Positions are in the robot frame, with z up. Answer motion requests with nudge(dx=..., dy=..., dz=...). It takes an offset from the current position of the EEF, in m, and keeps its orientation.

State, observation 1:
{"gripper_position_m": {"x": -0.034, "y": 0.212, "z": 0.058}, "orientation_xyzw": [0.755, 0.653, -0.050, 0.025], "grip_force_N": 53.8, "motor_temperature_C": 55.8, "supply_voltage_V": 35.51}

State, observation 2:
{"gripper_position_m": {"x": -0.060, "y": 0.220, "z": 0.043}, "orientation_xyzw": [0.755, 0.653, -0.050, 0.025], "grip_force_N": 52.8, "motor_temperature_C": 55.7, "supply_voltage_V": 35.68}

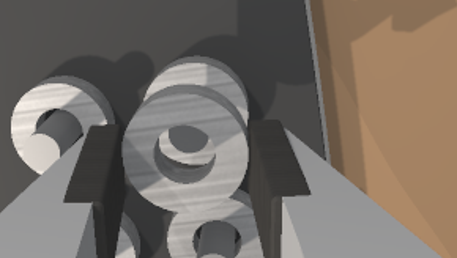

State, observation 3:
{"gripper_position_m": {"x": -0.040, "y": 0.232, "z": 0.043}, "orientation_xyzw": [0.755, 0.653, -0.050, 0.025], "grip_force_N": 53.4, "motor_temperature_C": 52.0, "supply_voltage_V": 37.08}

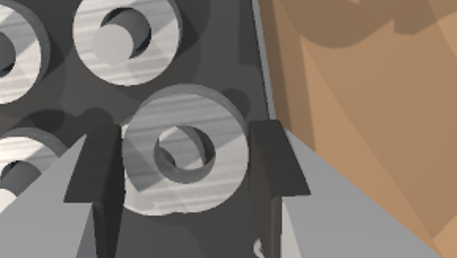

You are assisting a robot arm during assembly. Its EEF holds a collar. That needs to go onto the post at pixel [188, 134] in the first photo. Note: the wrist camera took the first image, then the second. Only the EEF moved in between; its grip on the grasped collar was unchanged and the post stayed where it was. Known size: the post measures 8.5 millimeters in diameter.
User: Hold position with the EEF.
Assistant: nudge(dx=0.000, dy=0.000, dz=0.000)
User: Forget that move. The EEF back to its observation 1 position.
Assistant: nudge(dx=0.006, dy=-0.020, dz=0.015)
